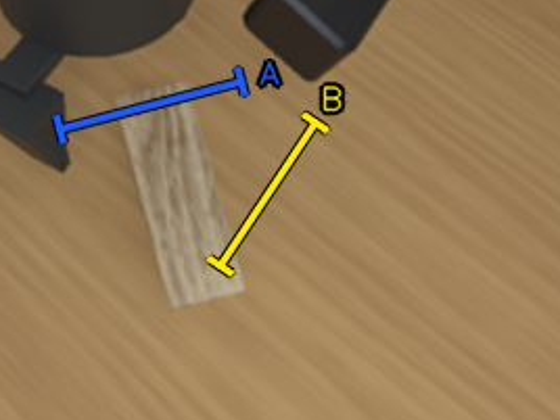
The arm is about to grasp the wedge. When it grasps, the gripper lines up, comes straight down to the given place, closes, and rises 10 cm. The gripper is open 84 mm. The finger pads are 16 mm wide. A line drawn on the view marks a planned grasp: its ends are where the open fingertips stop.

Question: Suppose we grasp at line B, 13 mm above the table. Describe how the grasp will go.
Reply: The fingers miss it, and close on air.
